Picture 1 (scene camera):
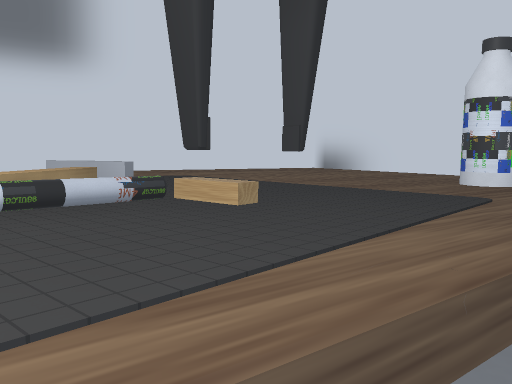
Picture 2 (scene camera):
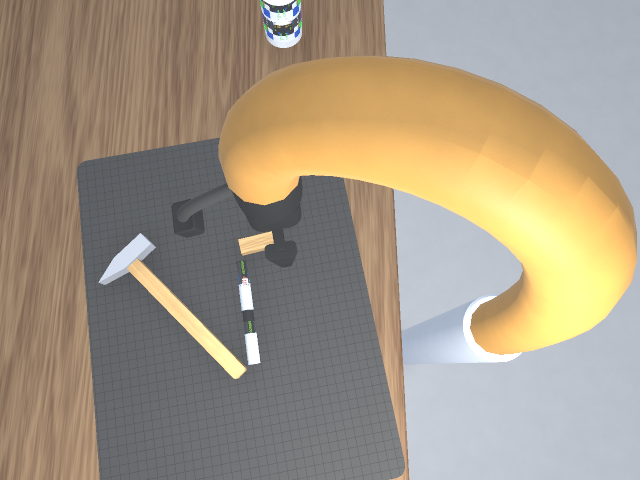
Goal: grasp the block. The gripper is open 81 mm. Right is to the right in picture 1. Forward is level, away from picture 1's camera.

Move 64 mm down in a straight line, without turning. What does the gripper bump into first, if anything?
The table
